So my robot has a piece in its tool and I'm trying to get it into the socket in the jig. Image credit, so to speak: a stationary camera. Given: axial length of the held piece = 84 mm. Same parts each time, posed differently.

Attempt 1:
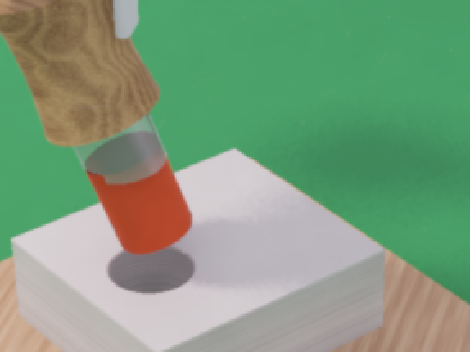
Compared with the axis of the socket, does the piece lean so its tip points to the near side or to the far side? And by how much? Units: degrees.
near side, 4.9°
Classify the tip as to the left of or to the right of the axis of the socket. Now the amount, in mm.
right, 2.6 mm
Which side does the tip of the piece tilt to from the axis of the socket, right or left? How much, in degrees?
right, 19.2°
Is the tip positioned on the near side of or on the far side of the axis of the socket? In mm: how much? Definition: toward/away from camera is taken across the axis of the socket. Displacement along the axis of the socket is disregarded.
far side, 7.4 mm

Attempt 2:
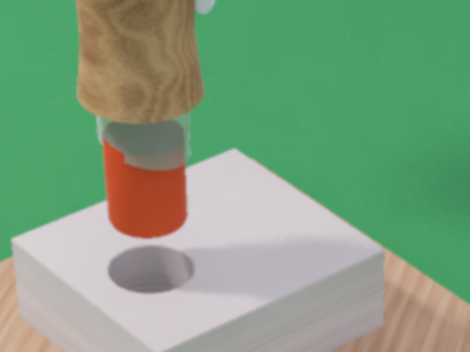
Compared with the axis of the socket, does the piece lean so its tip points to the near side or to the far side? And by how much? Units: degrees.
0.0°
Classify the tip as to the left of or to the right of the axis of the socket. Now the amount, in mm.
0.0 mm
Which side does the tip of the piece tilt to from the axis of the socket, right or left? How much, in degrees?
0.0°
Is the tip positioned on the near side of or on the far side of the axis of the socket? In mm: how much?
0.0 mm

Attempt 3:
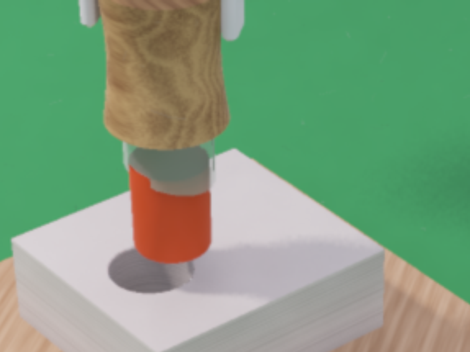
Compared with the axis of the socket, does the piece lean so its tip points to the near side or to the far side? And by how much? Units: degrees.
near side, 0.4°
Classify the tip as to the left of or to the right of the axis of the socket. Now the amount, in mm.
right, 6.8 mm
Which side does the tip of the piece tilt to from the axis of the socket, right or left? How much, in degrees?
left, 0.1°
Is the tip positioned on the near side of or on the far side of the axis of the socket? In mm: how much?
near side, 1.5 mm

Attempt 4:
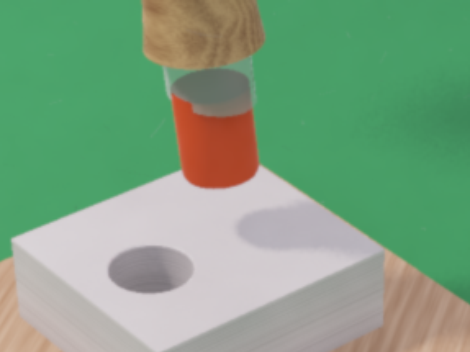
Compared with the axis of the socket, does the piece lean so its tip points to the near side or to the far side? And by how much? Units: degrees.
near side, 3.9°
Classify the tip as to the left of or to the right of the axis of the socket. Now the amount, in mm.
right, 22.1 mm
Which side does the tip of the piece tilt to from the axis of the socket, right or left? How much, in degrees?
right, 5.0°
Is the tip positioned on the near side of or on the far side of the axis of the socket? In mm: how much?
far side, 20.2 mm

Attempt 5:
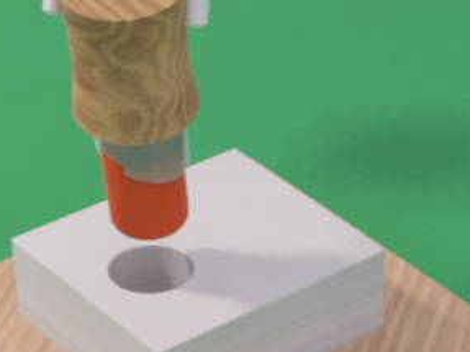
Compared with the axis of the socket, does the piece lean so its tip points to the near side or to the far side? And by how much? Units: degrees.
far side, 10.1°
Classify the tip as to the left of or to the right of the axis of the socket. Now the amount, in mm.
right, 0.6 mm
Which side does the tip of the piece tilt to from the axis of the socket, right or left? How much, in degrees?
right, 2.7°
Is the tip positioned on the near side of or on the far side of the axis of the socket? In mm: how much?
far side, 0.3 mm

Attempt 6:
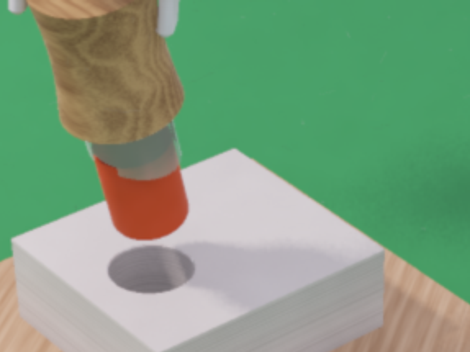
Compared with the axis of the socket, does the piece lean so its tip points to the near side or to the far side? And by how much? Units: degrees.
far side, 8.0°
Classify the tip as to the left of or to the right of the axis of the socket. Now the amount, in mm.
right, 0.9 mm
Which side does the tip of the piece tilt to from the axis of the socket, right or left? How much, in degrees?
right, 8.8°
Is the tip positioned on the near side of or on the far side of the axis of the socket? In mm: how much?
far side, 3.5 mm

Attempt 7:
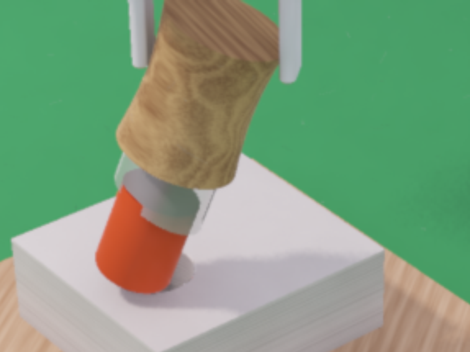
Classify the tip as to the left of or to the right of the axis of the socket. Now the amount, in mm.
left, 5.7 mm
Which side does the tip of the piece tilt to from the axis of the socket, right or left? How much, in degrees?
left, 20.6°
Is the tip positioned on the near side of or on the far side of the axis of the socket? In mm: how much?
near side, 8.0 mm

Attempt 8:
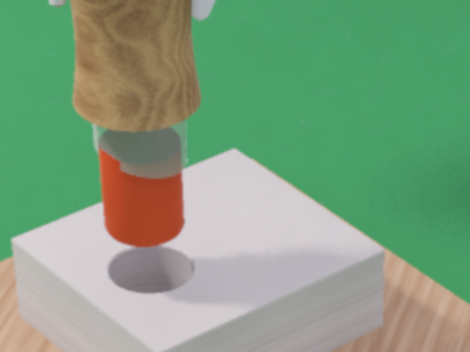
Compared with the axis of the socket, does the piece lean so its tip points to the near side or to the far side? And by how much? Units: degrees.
0.0°
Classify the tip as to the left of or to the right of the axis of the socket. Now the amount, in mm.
left, 1.1 mm
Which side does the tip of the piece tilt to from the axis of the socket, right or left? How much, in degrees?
0.0°
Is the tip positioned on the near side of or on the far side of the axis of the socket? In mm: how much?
near side, 5.2 mm
